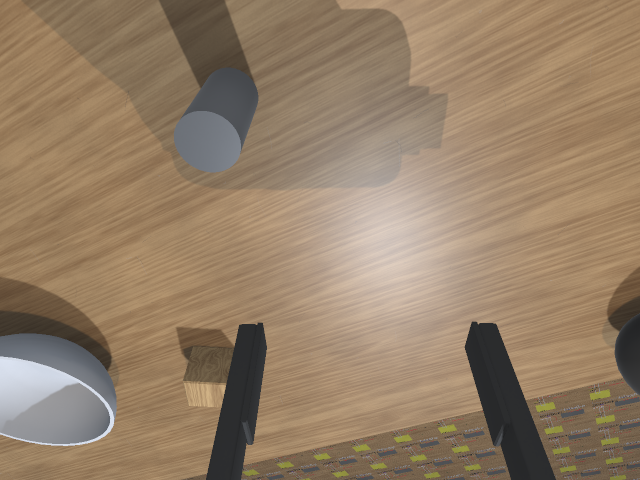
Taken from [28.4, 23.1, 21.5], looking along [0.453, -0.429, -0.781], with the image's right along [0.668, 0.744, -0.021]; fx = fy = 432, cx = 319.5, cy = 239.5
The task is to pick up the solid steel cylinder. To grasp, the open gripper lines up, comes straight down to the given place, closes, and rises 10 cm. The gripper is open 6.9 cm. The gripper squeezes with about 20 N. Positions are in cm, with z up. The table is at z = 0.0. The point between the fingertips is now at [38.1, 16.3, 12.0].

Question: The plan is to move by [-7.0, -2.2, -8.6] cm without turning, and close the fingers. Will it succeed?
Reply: Yes.

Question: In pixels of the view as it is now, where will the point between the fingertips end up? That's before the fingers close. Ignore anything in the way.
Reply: [218, 124]
